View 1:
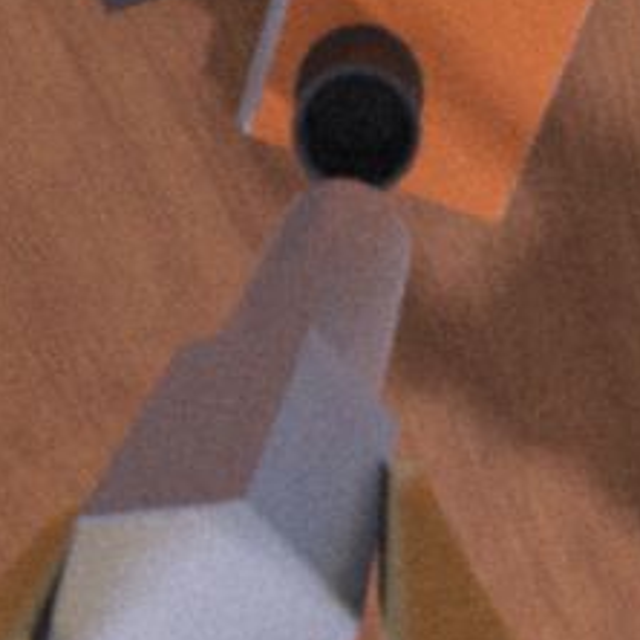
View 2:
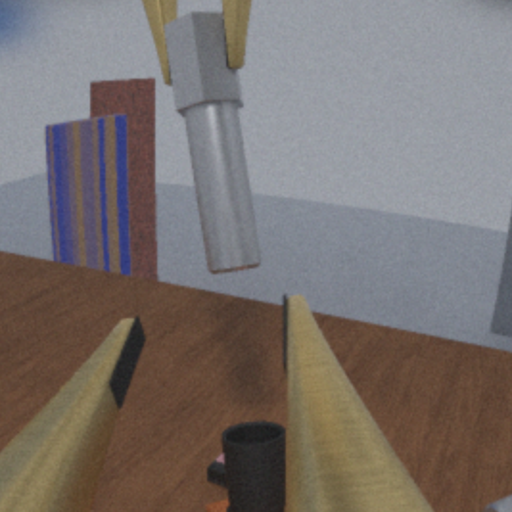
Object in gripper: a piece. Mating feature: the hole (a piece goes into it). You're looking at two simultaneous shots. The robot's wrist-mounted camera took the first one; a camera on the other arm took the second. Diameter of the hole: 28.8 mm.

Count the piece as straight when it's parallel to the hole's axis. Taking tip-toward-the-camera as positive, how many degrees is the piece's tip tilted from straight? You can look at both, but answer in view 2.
4 degrees
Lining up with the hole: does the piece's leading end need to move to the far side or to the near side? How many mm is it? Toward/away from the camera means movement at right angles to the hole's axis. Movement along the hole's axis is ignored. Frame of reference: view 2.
0 mm
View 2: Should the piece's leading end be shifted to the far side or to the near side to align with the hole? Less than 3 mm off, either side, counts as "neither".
neither
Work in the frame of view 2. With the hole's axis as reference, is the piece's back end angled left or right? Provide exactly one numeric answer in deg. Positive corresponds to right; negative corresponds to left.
-4
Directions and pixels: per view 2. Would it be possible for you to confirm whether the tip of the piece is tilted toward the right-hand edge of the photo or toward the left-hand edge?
It is tilted toward the right-hand edge.
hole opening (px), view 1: (356, 132)
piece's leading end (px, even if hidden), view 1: (344, 244)
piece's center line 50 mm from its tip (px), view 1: (305, 346)
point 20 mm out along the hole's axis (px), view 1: (354, 152)
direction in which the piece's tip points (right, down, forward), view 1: [0.12, -0.52, 0.85]
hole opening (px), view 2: (253, 432)
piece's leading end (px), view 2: (235, 270)
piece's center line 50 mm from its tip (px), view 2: (219, 169)
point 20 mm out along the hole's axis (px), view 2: (249, 396)
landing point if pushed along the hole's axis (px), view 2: (250, 433)
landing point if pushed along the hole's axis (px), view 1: (353, 138)
